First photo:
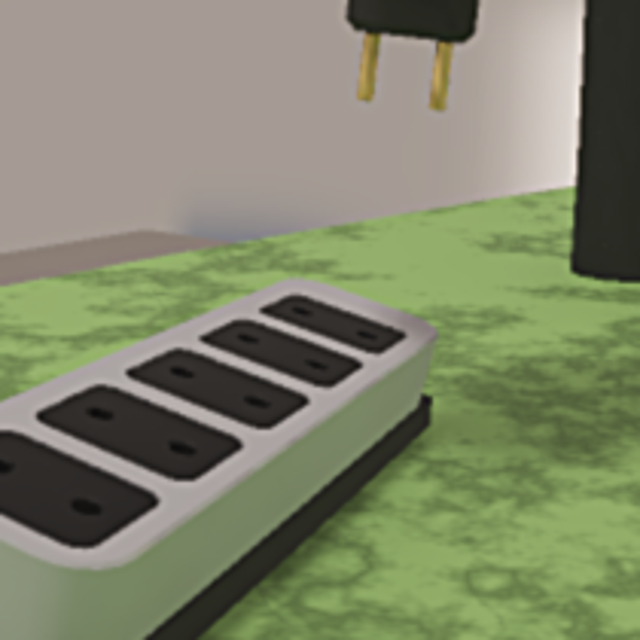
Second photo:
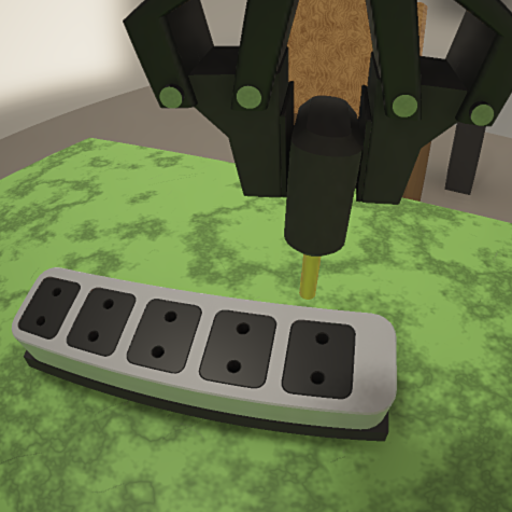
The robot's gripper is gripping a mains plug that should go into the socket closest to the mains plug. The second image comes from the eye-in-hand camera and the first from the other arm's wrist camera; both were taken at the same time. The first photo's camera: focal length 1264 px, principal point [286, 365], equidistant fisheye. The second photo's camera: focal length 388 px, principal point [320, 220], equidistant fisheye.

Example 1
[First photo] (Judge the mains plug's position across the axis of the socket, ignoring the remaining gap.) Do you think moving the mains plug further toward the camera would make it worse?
Yes
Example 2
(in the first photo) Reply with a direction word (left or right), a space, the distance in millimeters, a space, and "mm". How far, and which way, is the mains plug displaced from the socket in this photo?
right 2.2 mm
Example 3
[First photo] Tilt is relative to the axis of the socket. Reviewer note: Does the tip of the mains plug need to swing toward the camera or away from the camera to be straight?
The tip needs to swing 6° away from the camera.
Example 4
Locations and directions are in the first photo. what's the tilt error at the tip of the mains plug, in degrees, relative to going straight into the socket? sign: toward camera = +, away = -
+6°
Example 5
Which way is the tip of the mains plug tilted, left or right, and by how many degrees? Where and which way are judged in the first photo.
Right, 8 degrees
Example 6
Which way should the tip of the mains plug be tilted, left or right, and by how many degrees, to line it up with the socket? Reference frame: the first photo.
Left, 8 degrees
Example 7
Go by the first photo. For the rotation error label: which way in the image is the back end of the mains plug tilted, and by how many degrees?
Left, 8°
